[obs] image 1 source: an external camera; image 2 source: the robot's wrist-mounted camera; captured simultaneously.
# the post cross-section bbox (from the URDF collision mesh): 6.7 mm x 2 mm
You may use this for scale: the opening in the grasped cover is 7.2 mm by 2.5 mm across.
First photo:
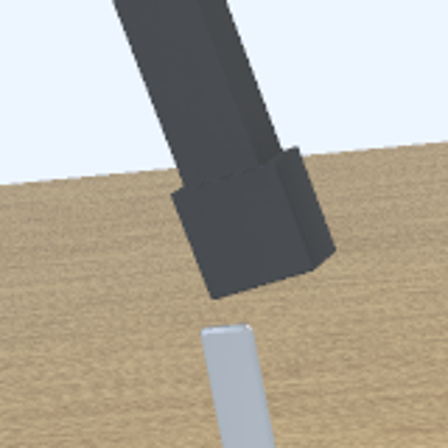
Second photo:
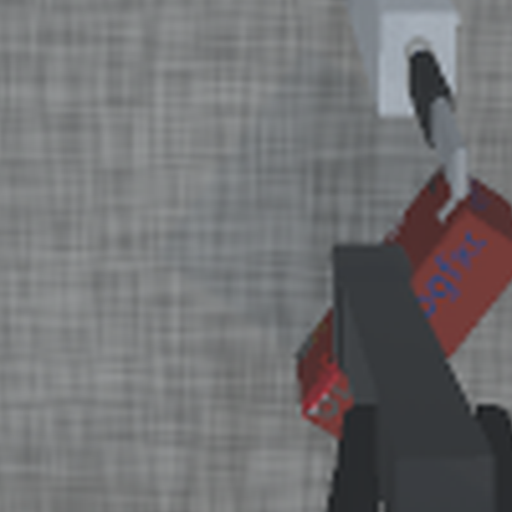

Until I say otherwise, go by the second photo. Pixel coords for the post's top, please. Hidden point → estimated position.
[461, 175]
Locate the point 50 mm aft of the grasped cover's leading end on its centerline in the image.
[408, 408]
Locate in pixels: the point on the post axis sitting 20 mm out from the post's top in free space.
[483, 233]
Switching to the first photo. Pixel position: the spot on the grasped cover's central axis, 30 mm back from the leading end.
[180, 28]
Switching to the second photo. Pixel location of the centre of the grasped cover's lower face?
[366, 296]
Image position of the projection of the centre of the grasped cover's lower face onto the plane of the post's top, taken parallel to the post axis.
[361, 269]
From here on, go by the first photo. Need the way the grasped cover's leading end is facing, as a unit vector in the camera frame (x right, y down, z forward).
[0.32, 0.91, 0.25]
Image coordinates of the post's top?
[225, 326]
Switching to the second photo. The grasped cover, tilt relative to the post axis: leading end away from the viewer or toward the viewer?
away
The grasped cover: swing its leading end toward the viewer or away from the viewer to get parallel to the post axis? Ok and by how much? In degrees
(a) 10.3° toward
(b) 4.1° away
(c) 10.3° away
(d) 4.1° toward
a
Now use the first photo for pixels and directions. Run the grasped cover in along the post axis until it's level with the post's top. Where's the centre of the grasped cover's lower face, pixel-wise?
[288, 348]
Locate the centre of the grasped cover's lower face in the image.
[274, 276]
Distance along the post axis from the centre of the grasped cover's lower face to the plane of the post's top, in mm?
8.7 mm
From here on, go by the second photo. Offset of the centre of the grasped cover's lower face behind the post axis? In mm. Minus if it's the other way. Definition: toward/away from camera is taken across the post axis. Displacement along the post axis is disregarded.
+8.6
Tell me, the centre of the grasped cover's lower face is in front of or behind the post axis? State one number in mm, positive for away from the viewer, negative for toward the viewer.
+8.6
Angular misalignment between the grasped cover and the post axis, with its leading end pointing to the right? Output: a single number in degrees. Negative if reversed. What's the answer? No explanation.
-2.8
